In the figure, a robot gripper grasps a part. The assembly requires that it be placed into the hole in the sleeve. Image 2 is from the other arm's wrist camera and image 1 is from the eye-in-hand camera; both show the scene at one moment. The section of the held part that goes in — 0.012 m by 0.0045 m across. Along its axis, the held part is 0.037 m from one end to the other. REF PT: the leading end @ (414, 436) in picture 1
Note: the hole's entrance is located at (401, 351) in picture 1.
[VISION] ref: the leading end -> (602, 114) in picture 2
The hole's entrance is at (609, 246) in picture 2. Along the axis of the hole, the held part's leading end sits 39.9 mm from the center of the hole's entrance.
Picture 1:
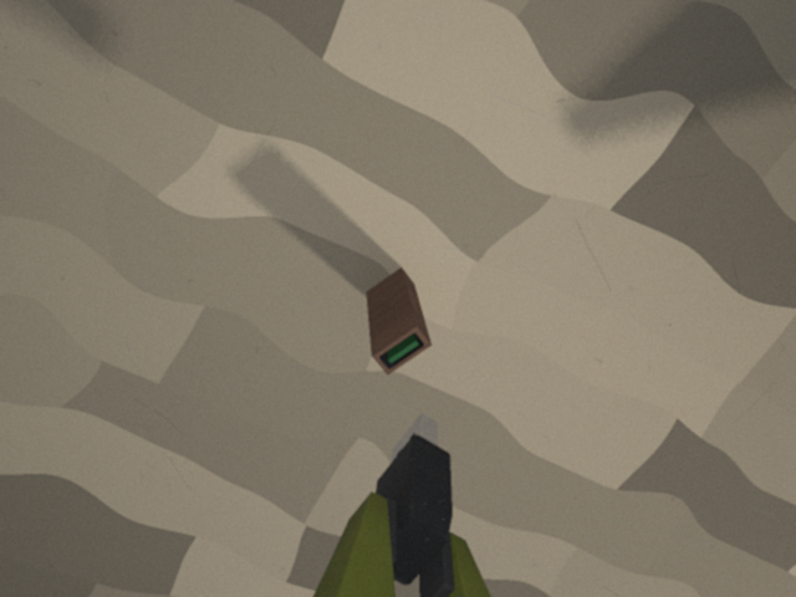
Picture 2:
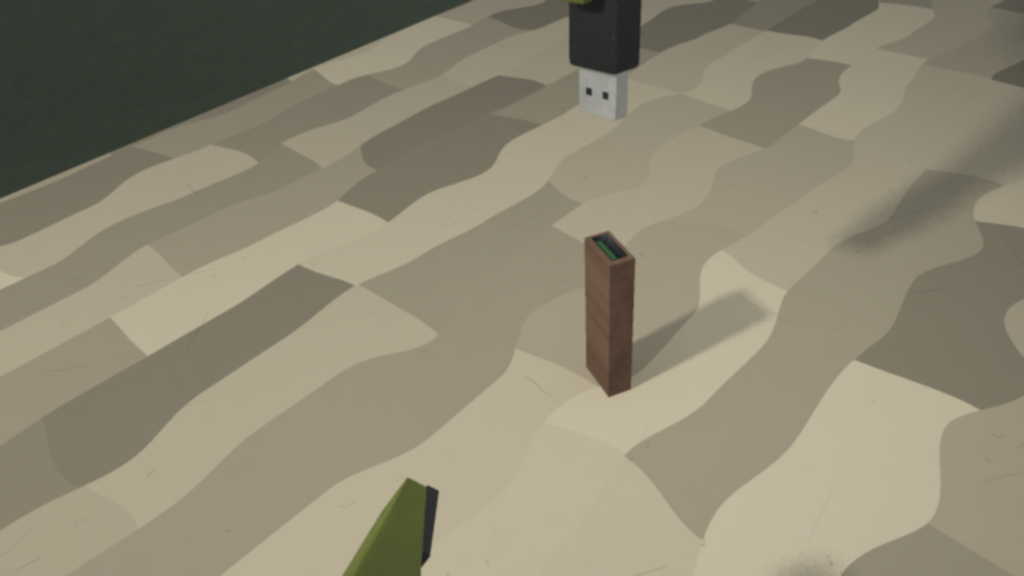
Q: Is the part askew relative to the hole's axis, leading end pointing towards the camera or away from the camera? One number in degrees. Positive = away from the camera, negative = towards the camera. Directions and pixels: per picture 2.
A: -7
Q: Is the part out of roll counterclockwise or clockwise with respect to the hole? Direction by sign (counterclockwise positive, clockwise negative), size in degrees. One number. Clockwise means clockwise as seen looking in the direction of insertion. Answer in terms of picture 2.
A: 21
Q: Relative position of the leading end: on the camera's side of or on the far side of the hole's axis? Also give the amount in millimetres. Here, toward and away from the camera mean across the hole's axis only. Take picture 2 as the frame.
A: Far side, 0.5 mm
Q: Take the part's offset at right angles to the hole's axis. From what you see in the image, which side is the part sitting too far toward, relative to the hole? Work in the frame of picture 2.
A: The left
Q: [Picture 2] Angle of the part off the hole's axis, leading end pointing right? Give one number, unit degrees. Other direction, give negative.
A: -1
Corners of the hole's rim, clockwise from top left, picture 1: (378, 357), (415, 331), (425, 345), (388, 370)
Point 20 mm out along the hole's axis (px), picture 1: (408, 385)
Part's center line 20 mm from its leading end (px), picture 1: (412, 492)
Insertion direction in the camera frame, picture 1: [-0.07, -0.36, 0.93]
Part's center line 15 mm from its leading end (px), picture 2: (603, 53)
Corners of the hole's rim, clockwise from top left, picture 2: (590, 237), (606, 233), (628, 255), (612, 261)
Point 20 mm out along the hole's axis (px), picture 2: (610, 184)
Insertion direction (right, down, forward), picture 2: [0.07, 0.79, 0.61]
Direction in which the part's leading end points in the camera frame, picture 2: [0.04, 0.86, 0.51]
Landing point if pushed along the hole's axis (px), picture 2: (602, 245)
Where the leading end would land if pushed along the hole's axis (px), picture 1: (401, 357)
